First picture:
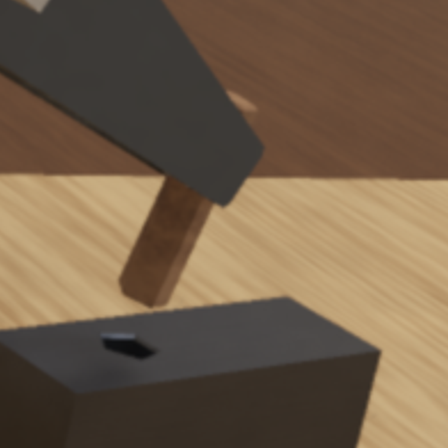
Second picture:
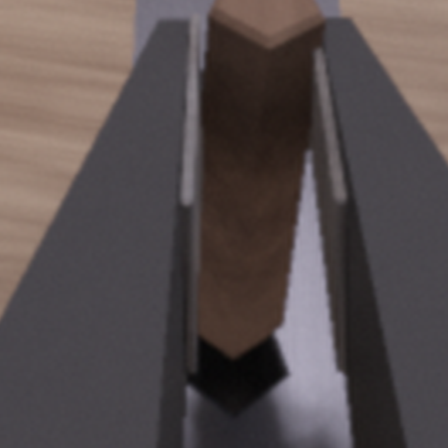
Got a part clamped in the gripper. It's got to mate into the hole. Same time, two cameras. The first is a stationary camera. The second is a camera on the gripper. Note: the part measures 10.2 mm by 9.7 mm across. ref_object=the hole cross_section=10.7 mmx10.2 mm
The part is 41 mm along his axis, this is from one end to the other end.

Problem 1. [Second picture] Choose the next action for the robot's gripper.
Tilt the part's upper end 5 degrees left and 11 degrees toward the camera, pivoting on its tip. Then guide it straight in.

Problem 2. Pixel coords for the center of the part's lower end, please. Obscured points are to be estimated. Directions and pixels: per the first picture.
[139, 297]

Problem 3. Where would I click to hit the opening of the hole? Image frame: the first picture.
[128, 345]

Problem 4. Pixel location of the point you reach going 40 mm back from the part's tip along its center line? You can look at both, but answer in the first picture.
[229, 104]

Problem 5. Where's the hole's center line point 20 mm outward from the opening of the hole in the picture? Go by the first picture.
[151, 245]

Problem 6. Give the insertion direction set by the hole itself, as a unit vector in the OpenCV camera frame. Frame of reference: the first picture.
[-0.20, 0.95, 0.22]

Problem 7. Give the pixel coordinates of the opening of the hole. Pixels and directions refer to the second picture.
[232, 356]

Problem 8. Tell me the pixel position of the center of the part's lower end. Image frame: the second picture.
[231, 313]

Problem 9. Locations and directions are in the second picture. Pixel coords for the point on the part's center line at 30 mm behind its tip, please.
[256, 95]

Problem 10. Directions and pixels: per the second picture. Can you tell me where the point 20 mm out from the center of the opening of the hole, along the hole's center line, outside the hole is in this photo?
[230, 262]

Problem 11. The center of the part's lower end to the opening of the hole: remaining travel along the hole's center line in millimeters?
10 mm

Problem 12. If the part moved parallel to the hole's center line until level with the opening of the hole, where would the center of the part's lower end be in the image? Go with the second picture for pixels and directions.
[232, 356]

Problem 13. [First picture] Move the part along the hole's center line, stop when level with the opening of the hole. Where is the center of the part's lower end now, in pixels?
[128, 345]
